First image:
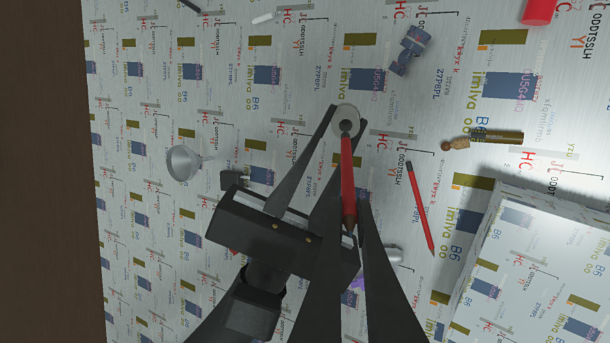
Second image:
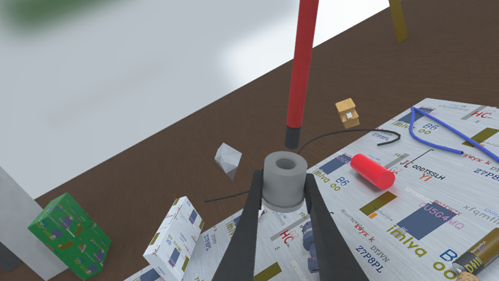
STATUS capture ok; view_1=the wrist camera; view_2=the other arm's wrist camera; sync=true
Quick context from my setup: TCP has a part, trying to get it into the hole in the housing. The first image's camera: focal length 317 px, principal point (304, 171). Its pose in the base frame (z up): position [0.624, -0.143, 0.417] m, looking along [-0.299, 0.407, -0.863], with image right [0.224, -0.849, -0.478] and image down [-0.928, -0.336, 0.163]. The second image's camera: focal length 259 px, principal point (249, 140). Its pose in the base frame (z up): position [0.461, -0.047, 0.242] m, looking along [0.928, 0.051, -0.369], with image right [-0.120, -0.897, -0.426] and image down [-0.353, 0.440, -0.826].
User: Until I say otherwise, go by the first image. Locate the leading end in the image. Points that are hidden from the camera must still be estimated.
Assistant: (345, 135)
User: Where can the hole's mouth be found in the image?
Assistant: (345, 125)
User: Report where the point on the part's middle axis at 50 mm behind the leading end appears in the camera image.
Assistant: (346, 161)
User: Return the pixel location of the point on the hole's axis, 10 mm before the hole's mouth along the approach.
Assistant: (345, 129)
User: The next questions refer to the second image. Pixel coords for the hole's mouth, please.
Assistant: (285, 162)
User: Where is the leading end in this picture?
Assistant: (291, 146)
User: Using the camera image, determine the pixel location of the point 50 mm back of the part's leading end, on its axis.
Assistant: (303, 46)
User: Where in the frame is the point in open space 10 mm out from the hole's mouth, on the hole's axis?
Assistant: (287, 147)
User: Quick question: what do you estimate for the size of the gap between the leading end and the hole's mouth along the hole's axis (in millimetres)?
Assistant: 13 mm
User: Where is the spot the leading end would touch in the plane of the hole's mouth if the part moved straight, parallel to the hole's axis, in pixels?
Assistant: (288, 166)
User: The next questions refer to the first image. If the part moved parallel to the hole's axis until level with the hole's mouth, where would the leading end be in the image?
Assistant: (345, 130)
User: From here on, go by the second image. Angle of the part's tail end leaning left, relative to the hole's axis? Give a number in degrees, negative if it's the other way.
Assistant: 0
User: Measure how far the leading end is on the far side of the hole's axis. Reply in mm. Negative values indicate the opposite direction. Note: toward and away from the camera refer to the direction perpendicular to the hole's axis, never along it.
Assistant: -4
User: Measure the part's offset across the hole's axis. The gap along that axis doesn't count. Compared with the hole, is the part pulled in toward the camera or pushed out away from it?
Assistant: Pulled in
